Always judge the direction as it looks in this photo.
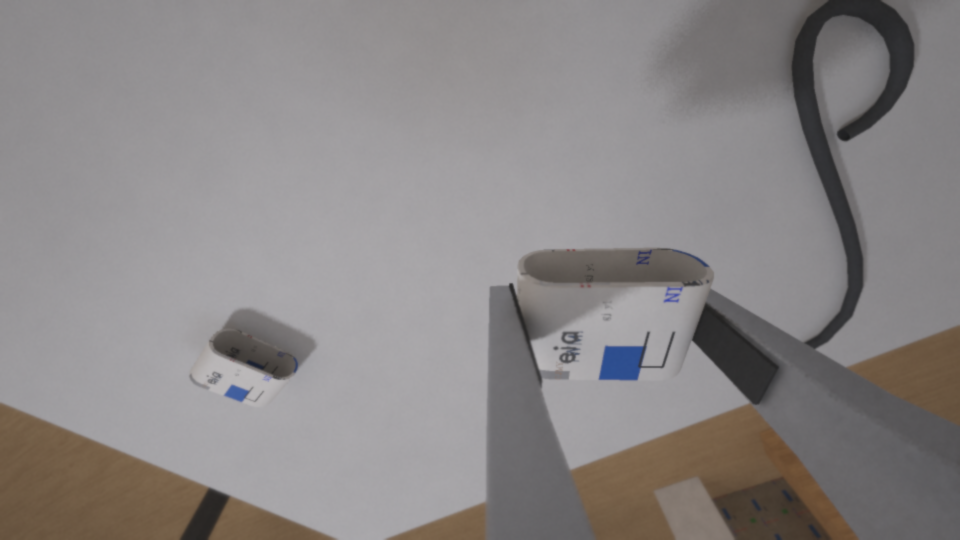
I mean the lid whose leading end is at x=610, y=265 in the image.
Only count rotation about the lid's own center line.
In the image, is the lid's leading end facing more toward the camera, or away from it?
toward
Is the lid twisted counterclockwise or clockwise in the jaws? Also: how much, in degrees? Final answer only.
clockwise, 7°
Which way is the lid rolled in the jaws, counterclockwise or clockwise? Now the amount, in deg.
clockwise, 7°
